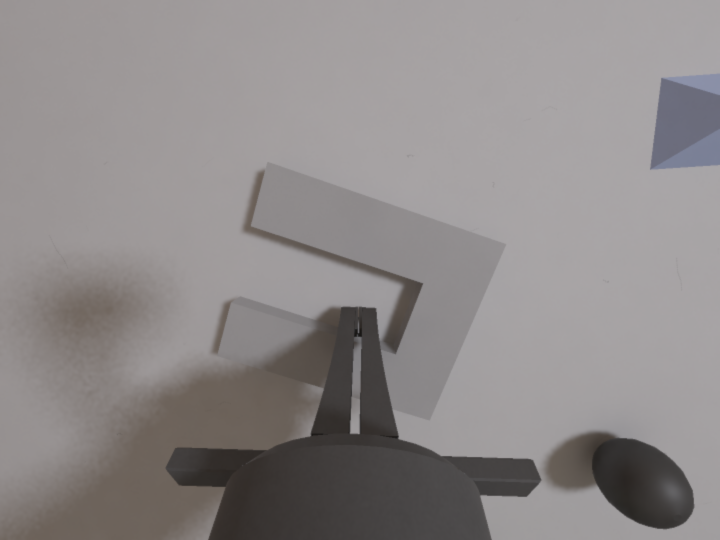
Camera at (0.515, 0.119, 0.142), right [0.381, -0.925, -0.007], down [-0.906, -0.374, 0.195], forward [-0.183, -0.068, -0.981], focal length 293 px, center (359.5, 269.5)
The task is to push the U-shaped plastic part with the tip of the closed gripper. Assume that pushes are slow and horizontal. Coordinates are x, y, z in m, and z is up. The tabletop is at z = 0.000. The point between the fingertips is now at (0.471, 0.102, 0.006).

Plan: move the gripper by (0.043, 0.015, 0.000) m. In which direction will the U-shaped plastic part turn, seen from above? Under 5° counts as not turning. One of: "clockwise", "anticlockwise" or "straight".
straight
